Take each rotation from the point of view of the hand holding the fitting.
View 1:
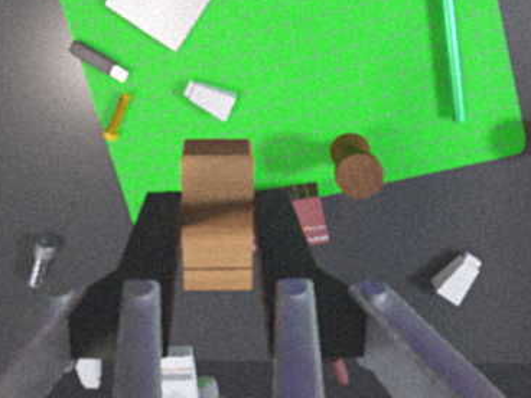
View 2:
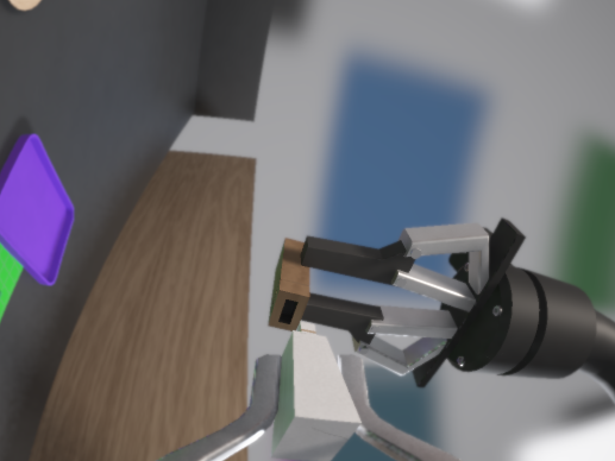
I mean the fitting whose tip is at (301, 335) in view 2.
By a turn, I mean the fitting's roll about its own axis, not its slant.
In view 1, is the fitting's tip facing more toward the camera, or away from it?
toward
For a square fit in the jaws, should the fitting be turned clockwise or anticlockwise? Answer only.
anticlockwise
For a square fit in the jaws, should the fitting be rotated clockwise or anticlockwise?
anticlockwise
